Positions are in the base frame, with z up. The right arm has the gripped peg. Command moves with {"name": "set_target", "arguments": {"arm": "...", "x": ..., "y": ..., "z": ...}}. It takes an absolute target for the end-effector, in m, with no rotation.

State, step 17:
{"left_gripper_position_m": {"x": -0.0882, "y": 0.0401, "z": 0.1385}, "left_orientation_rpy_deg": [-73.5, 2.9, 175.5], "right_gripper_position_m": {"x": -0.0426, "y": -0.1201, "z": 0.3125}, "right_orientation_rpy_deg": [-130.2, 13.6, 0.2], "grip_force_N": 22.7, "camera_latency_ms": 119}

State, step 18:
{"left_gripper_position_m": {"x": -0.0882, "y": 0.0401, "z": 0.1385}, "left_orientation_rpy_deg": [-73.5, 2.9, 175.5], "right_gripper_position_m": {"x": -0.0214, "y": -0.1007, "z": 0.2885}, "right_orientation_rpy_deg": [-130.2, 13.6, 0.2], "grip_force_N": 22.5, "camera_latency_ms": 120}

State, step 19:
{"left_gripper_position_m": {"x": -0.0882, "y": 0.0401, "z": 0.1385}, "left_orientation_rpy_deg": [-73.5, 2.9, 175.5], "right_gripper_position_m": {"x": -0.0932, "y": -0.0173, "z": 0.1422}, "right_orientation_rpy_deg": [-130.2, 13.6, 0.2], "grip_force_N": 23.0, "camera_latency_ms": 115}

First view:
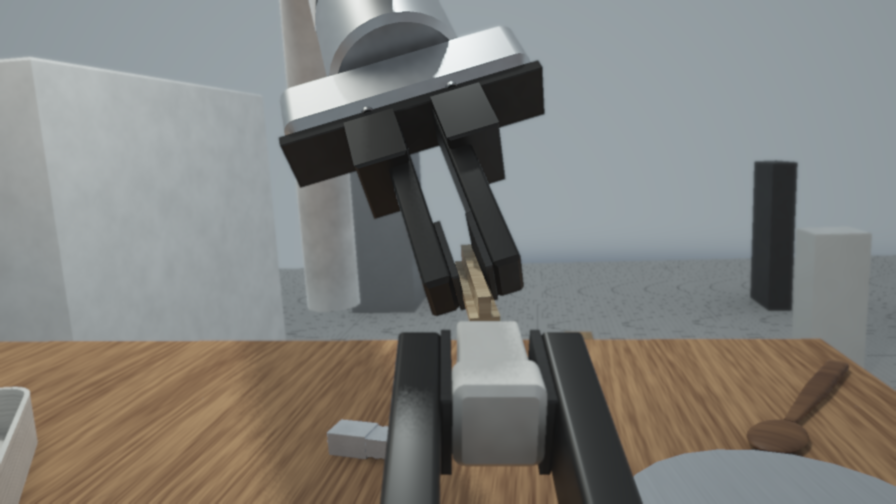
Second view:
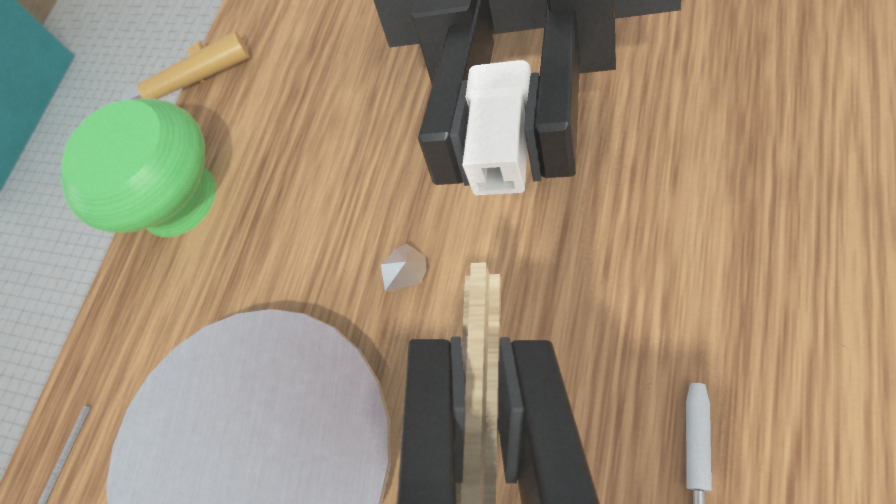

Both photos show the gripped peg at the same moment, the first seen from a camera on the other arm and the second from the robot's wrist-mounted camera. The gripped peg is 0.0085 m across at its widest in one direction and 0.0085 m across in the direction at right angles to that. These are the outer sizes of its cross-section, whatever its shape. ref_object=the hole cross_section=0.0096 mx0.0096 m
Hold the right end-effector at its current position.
{"name": "set_target", "arguments": {"arm": "right", "x": -0.0932, "y": -0.0173, "z": 0.1422}}
